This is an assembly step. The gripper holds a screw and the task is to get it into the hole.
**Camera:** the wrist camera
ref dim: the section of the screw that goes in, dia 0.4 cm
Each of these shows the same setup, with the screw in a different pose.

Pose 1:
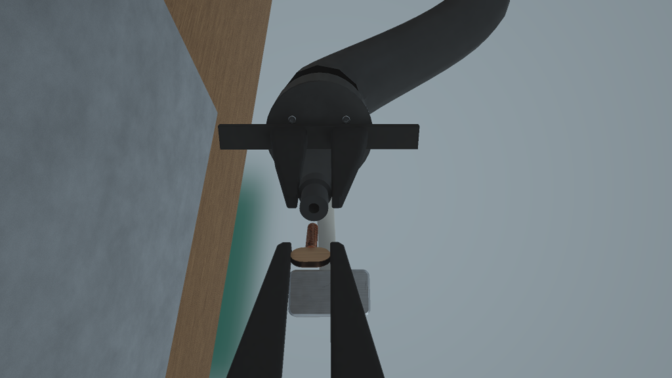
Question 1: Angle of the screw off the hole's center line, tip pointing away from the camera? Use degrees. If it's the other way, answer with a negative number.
0.0
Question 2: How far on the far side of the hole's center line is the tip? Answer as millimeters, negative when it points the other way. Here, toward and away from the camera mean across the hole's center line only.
-0.1
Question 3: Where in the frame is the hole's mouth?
[313, 208]
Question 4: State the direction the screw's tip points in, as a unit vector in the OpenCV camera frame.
[-0.02, -0.38, 0.93]

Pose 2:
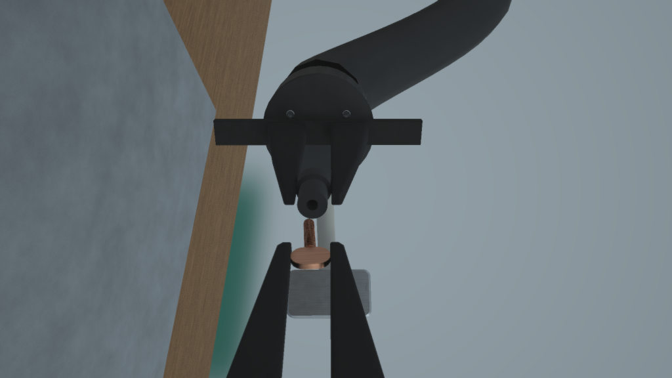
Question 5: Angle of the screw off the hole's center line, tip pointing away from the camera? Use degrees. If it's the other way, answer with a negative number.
-5.6
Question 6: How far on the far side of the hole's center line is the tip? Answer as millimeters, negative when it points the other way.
+3.4
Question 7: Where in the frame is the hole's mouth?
[312, 205]
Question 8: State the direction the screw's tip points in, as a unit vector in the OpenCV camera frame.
[-0.08, -0.47, 0.88]

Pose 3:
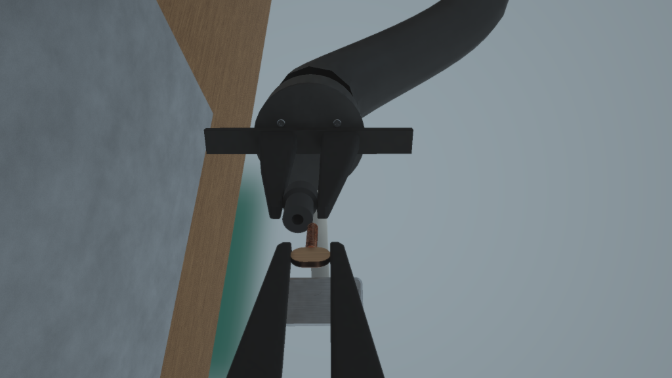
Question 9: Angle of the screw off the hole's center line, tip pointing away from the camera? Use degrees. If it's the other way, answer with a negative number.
0.0
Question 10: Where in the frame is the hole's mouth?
[297, 219]
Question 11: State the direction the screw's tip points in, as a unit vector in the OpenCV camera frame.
[-0.02, -0.38, 0.93]

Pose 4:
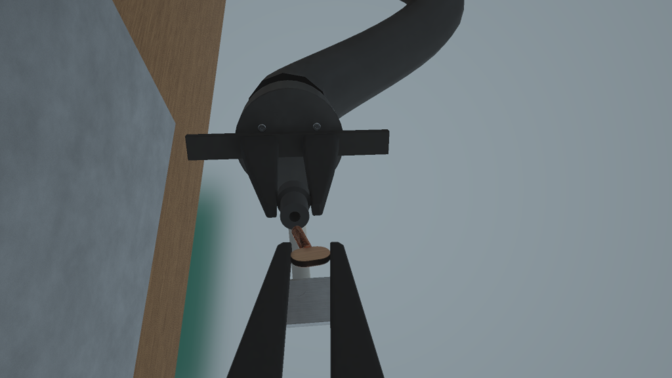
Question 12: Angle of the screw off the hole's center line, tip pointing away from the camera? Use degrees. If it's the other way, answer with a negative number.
+1.7
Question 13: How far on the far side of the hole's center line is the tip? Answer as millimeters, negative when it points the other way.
-1.0
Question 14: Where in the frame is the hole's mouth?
[294, 216]
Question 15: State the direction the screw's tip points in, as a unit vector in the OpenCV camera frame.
[-0.30, -0.31, 0.90]
